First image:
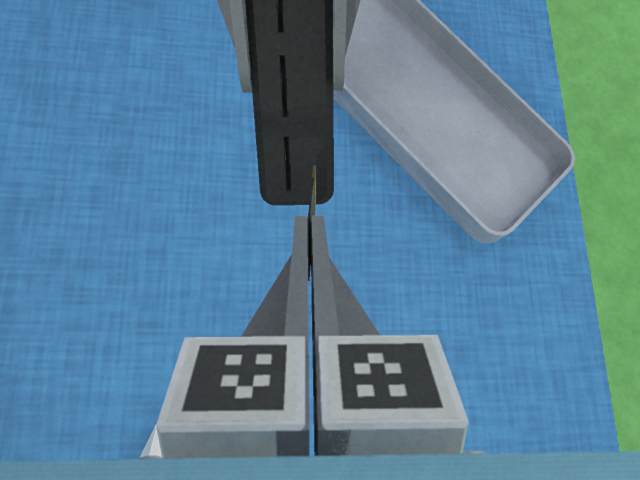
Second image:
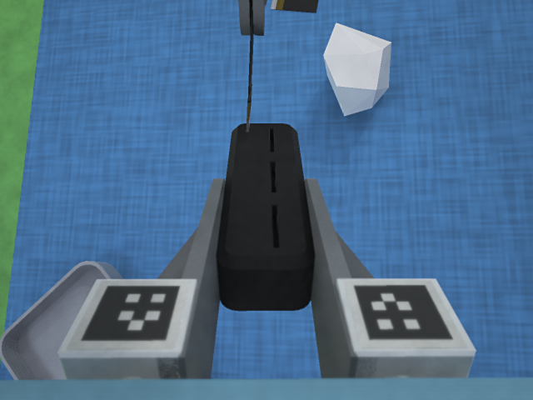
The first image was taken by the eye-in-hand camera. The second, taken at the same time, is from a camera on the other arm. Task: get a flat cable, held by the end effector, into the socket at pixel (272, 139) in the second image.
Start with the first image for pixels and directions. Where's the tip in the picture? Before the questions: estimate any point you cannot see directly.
[314, 190]
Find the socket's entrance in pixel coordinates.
[287, 164]
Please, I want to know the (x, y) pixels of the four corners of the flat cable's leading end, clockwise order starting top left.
[313, 165], [315, 165], [315, 215], [313, 215]
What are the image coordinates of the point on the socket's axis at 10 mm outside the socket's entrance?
[286, 176]
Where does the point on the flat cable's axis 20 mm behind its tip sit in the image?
[311, 219]
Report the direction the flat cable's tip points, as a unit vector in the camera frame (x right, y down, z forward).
[0.03, -0.46, 0.89]
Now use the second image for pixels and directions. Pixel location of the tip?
[248, 121]
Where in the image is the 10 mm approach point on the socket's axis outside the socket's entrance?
[272, 110]
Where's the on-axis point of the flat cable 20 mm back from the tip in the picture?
[251, 62]
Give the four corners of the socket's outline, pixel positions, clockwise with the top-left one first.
[269, 128], [273, 128], [274, 151], [270, 151]
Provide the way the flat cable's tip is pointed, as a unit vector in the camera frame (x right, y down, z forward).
[-0.06, 0.81, 0.58]
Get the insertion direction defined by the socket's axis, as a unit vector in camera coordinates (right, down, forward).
[-0.01, 0.81, 0.58]
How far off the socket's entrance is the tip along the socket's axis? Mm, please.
2.8 mm
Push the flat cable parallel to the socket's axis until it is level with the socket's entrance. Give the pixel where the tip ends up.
[248, 129]
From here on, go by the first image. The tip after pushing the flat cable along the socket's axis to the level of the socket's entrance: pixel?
[314, 187]
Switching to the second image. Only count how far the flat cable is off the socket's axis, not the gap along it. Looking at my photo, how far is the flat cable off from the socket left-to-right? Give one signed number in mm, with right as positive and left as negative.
-7.7 mm
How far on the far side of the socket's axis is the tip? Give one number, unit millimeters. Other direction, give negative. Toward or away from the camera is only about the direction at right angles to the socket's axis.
7.5
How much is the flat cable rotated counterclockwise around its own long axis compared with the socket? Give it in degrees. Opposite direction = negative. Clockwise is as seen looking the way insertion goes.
-1.6
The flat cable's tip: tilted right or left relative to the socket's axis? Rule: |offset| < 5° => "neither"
neither
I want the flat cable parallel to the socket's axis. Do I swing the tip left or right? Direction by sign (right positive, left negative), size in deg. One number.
3.1
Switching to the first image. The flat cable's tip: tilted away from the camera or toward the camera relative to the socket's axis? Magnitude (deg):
0.1° away
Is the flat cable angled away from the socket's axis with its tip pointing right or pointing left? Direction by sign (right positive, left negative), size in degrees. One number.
3.1
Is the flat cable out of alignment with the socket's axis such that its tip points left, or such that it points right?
Right
